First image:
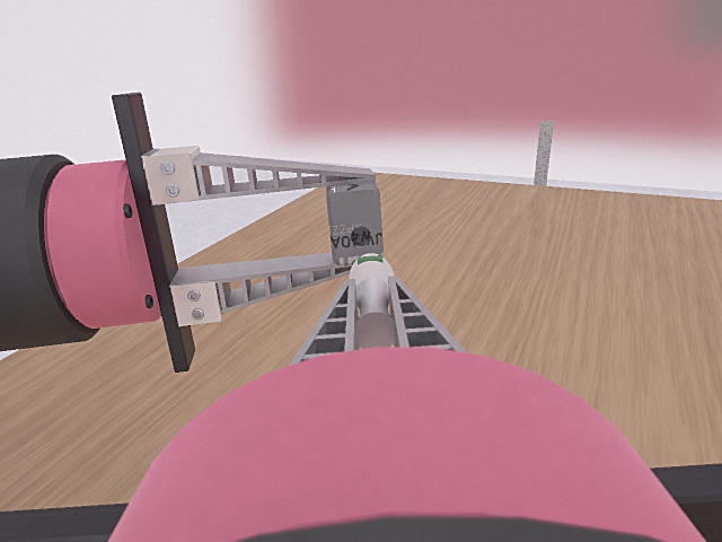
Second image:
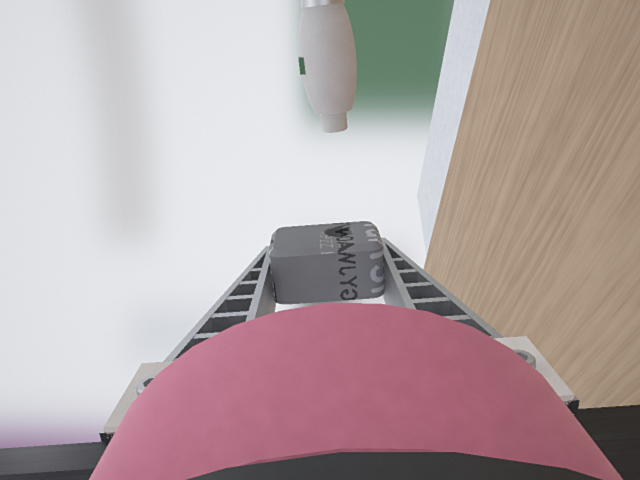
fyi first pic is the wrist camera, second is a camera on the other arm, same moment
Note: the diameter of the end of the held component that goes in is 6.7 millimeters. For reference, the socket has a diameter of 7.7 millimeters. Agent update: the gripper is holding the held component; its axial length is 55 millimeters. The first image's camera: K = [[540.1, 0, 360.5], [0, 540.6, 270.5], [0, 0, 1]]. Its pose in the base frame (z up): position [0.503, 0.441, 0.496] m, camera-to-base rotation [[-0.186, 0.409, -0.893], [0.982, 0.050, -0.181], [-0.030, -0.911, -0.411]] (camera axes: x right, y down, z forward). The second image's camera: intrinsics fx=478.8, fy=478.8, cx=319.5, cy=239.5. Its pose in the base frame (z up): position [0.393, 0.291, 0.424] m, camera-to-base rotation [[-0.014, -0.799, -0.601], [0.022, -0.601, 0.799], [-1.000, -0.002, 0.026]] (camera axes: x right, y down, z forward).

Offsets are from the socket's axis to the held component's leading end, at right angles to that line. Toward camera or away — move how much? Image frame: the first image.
0.9 mm toward the camera.
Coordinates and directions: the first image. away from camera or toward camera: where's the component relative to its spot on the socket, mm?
away from camera, 0.9 mm
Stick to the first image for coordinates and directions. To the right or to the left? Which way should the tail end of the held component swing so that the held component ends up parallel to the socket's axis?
Right
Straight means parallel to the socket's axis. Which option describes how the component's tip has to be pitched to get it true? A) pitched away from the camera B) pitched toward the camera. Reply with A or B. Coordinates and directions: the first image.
B
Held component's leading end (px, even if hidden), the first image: [370, 263]
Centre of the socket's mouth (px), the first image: [360, 236]
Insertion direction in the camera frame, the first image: [-0.07, -0.35, 0.93]
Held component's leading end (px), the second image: [335, 129]
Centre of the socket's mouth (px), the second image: [338, 231]
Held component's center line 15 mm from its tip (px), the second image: [329, 70]
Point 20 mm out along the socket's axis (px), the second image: [334, 162]
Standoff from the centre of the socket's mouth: 28.5 mm
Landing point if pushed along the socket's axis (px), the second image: [340, 229]
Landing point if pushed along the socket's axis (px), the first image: [364, 238]
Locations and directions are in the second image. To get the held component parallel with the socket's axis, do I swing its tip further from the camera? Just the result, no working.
No
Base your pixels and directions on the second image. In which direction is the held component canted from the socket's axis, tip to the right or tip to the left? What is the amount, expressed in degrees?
2° right
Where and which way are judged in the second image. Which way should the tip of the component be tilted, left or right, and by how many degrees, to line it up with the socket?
Left, 2 degrees
